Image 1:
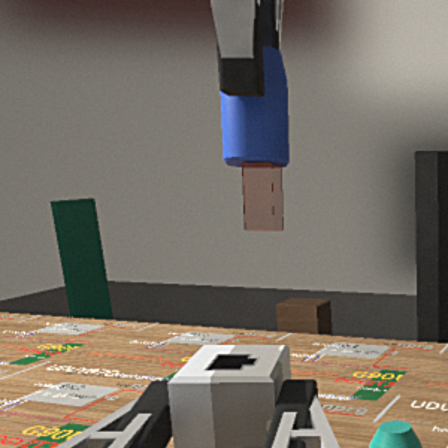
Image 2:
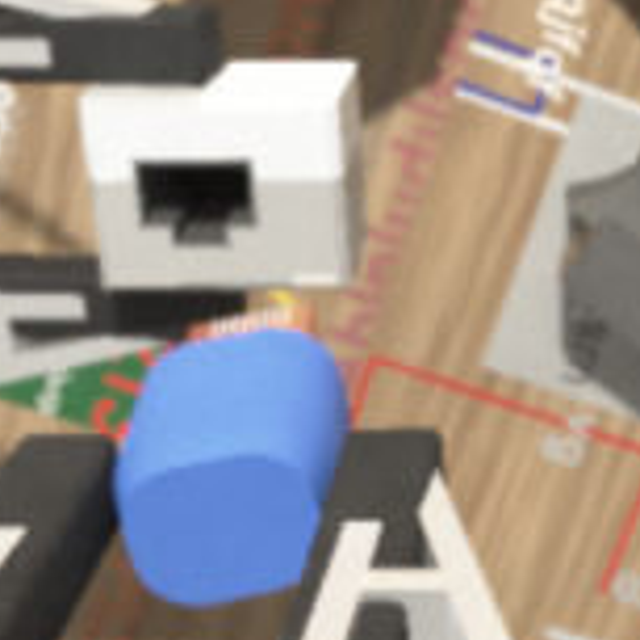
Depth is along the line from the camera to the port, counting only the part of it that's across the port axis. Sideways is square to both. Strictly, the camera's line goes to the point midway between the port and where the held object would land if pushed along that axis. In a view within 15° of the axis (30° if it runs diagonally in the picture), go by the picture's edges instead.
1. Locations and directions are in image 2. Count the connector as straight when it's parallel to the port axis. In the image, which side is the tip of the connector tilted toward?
Left
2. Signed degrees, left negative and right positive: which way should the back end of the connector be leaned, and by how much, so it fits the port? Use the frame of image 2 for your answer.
-5°
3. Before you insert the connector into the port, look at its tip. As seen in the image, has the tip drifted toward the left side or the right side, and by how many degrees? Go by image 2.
The left side, 5 degrees
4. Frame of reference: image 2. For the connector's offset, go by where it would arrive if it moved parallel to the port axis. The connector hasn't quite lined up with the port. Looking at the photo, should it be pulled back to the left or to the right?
It should be pulled back to the left.
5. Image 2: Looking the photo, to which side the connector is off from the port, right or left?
Right
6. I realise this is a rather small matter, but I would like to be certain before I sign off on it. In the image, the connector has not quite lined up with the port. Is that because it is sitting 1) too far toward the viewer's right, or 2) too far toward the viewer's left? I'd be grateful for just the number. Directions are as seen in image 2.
1
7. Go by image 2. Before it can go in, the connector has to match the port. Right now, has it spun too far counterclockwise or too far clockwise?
counterclockwise
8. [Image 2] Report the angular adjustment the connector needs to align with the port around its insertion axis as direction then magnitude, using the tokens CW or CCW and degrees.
CW 10
